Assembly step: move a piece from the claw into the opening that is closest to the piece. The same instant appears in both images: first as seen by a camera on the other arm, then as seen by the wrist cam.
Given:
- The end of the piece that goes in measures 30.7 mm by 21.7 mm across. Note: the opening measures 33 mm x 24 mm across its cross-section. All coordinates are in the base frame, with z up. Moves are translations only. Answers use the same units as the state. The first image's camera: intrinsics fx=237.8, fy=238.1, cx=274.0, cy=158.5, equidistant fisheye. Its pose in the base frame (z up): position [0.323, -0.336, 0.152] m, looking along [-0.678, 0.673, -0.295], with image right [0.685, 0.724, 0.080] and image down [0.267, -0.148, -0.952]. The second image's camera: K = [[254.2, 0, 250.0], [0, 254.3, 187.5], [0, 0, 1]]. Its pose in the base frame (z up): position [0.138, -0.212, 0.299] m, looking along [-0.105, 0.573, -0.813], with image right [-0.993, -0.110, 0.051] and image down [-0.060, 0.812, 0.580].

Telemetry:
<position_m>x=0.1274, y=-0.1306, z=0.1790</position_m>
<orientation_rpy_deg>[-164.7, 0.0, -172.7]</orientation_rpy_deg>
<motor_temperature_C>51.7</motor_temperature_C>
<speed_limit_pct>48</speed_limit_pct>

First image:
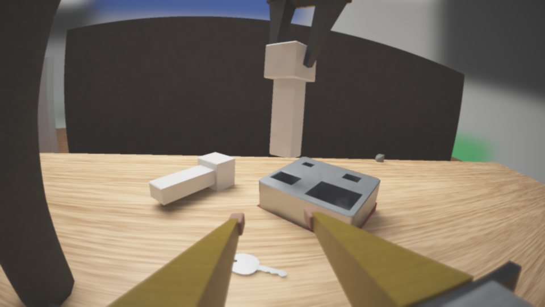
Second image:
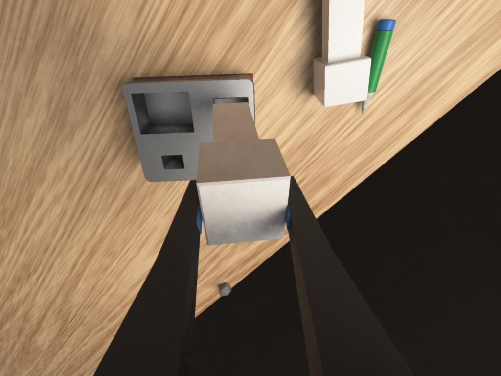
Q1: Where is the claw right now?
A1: x=0.1274, y=-0.1306, z=0.1790
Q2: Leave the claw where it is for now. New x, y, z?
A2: x=0.1274, y=-0.1306, z=0.1790
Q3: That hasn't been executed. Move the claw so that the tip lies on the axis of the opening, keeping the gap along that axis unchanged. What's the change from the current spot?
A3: x=-0.0002, y=0.0036, z=0.0004
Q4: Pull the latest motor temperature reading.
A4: 51.7 C
